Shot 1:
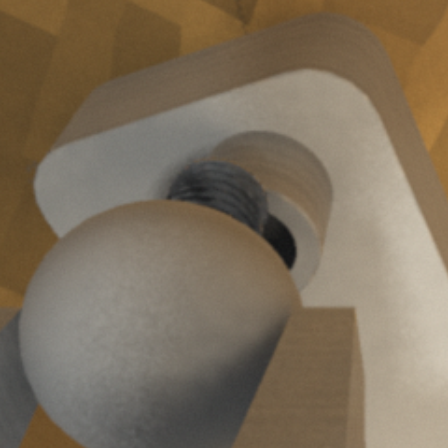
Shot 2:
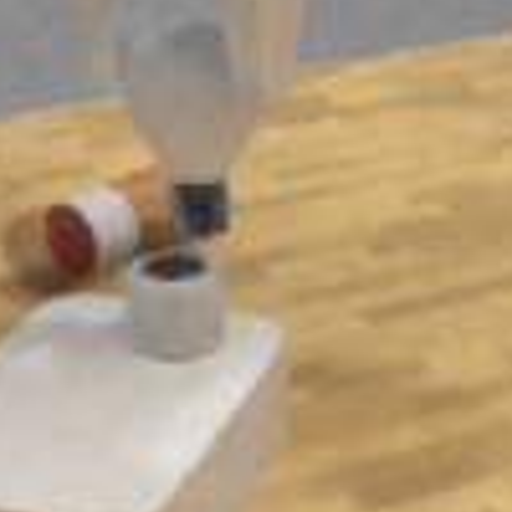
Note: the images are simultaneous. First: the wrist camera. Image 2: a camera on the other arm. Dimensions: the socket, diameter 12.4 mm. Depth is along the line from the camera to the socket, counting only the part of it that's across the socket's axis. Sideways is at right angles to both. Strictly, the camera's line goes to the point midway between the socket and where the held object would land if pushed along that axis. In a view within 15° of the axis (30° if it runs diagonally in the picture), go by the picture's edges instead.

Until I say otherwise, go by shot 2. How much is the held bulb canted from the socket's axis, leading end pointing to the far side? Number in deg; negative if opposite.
0
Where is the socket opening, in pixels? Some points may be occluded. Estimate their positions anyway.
(173, 267)
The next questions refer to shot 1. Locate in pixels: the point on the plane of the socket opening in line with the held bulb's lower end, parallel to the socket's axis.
(227, 182)
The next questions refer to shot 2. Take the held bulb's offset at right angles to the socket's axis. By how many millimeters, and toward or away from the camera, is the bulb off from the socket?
8 mm away from the camera.
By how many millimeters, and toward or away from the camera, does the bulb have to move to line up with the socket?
8 mm toward the camera.
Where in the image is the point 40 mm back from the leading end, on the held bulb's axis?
(191, 29)
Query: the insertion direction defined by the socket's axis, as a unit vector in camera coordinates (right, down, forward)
[0.07, 0.93, 0.36]
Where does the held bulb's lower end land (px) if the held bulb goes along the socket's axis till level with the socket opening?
(201, 249)
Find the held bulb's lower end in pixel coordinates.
(200, 229)
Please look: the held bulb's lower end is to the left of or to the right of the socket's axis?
right
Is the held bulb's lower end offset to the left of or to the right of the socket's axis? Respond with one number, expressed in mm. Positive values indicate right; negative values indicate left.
+5
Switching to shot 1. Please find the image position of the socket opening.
(249, 247)
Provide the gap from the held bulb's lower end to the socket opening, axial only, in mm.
4 mm
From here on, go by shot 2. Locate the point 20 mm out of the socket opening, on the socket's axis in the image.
(169, 168)
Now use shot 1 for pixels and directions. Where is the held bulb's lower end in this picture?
(221, 198)
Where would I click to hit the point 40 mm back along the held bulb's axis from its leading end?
(139, 415)
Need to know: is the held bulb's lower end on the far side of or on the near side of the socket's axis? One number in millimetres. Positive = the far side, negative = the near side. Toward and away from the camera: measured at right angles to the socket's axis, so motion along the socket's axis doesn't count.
-8
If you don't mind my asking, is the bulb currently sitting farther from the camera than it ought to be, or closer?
closer
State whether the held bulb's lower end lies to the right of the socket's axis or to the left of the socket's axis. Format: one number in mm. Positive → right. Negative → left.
-5
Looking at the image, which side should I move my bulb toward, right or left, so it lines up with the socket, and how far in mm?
Right, 5 mm
